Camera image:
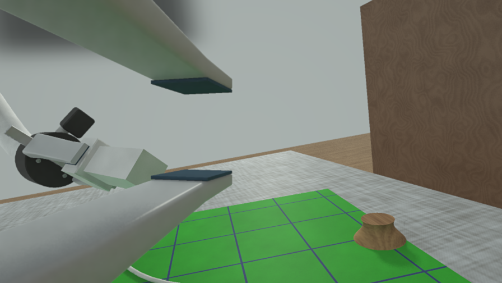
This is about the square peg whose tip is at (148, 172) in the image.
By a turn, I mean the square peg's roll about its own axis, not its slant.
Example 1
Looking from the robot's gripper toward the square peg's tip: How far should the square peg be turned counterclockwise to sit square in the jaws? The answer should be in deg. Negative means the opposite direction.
3
